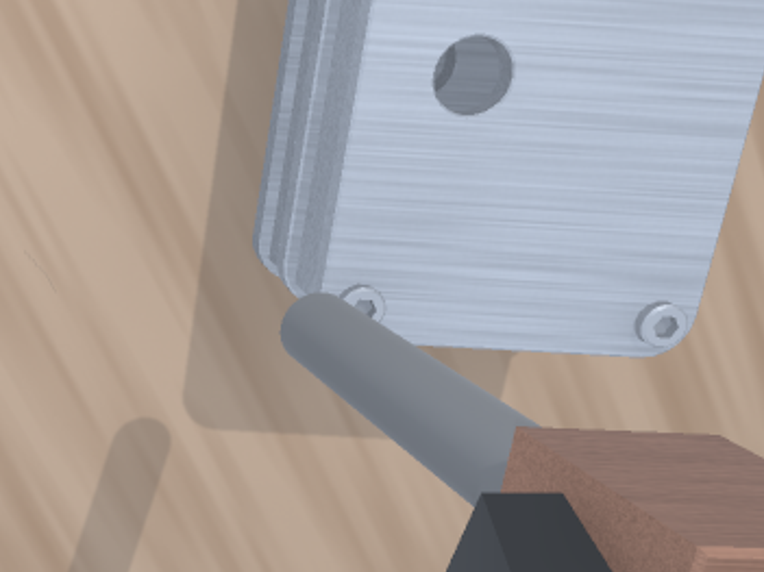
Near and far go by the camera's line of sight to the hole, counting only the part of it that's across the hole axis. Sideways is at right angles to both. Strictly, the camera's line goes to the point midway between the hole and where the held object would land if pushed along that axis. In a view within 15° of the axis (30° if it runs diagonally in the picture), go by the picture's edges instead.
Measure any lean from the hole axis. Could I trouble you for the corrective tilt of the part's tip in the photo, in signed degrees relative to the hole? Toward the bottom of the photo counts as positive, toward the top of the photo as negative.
-4°
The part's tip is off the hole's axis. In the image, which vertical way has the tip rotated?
Down
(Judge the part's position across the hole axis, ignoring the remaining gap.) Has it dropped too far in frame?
Yes
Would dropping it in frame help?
No
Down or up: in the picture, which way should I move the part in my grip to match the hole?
up
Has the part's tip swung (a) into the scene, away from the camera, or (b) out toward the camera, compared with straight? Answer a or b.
b
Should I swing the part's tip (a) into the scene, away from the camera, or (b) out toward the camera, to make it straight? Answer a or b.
a
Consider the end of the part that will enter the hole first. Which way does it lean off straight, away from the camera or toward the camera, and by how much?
Toward the camera, 4°
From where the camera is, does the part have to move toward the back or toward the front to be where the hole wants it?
back
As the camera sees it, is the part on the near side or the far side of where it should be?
the near side
